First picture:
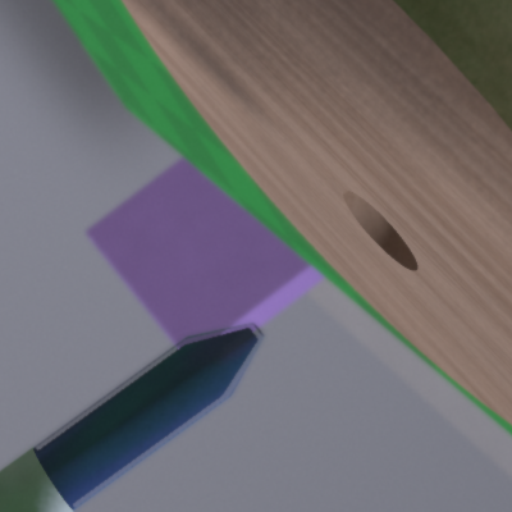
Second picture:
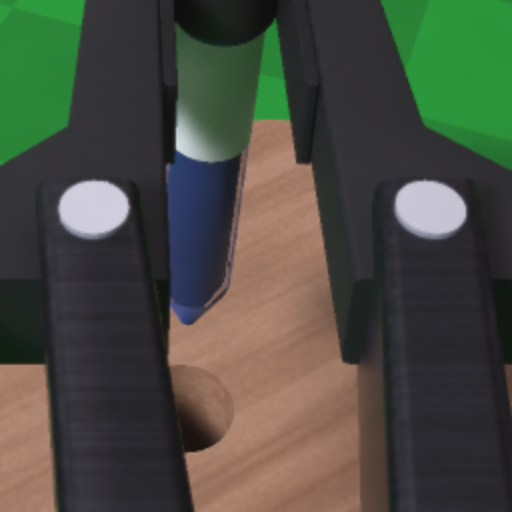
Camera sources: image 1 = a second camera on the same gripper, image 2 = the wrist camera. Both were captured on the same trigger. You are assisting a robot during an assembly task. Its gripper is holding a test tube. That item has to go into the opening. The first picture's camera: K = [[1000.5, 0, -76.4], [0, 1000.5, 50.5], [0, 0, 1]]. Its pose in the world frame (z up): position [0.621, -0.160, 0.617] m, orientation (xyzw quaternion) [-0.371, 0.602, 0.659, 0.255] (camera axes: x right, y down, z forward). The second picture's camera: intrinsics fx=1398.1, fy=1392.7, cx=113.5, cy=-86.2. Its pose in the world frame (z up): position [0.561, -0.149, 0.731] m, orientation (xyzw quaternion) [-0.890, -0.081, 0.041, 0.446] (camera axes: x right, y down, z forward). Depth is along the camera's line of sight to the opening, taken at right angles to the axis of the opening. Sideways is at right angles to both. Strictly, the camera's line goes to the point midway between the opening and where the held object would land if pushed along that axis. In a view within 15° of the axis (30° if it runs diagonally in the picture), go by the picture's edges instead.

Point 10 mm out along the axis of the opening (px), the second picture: [186, 355]
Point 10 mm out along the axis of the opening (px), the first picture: [311, 281]
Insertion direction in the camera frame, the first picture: [0.80, -0.60, 0.00]
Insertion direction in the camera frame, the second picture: [0.00, 0.80, 0.60]
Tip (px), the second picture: [187, 317]
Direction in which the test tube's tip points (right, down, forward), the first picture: [0.82, -0.58, 0.02]

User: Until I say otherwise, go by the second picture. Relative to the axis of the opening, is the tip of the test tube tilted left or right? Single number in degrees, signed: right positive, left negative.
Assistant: -2

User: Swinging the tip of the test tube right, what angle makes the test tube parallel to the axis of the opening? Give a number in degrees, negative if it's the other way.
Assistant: 2

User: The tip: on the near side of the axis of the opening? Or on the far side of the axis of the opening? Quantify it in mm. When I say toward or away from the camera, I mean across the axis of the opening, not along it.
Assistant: Near side, 1.3 mm

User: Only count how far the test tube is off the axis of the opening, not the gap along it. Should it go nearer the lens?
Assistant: No

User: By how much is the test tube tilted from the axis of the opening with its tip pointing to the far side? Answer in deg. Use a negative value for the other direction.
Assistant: 1
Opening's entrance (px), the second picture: [183, 407]
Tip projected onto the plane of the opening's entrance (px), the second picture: [182, 417]
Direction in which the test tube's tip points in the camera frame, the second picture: [-0.03, 0.79, 0.62]
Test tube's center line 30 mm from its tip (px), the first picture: [49, 480]
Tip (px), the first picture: [258, 329]
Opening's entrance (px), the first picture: [379, 230]
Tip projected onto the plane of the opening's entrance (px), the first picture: [385, 233]
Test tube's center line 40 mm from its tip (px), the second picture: [217, 49]

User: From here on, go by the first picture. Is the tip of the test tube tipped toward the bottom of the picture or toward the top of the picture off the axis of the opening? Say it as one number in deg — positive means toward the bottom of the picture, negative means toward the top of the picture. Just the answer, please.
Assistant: 1

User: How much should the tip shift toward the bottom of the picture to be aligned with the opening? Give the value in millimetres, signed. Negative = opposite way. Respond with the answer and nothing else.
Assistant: -0.7

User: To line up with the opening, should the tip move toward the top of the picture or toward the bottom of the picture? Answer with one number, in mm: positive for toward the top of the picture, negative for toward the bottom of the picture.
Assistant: 0.7
